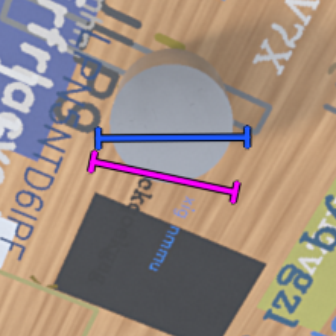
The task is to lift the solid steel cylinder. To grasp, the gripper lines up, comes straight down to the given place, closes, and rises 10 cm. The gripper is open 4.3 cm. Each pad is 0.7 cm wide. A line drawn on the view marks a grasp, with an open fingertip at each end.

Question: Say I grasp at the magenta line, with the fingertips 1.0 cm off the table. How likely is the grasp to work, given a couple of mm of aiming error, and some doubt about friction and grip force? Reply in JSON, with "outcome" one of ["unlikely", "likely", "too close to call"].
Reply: {"outcome": "unlikely"}
